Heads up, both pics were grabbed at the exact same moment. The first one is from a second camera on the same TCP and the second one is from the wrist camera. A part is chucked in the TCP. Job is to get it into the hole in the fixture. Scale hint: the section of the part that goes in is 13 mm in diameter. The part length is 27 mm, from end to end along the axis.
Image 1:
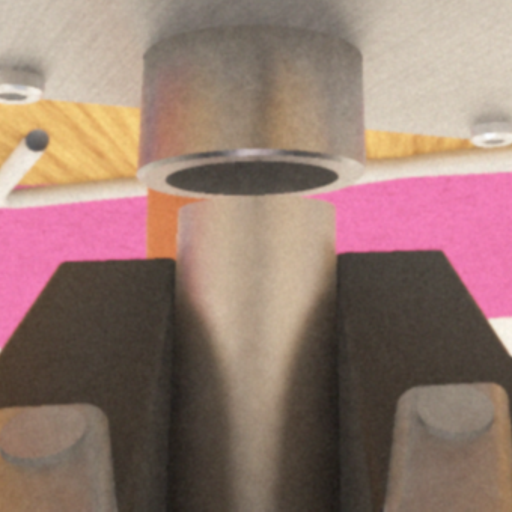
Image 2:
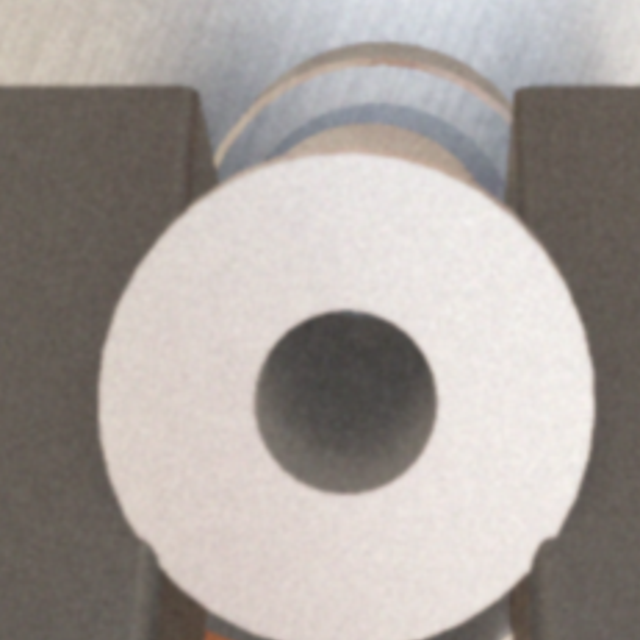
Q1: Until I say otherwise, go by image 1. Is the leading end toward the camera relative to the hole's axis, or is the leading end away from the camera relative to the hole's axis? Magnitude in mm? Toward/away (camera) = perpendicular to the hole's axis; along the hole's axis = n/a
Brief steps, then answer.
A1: Leading end at (257, 210), hole at (253, 179)
Gap along the axis ≈ 2.6 mm
Pushed straight in, it lands at (258, 179)
Its miss has a component of 0.1 px away from the camera
Scale that way ≈ 2.38 px/mm
Offset = 0.1 / 2.38 = 0.0 mm
Answer: 0.0 mm
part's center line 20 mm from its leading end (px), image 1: (254, 476)
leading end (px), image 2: (368, 252)
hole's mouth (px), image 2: (377, 244)
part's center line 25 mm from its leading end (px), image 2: (348, 386)
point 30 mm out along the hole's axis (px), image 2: (356, 407)
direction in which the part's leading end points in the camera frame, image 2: [0.00, 0.00, 1.00]
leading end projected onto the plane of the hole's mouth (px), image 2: (369, 243)
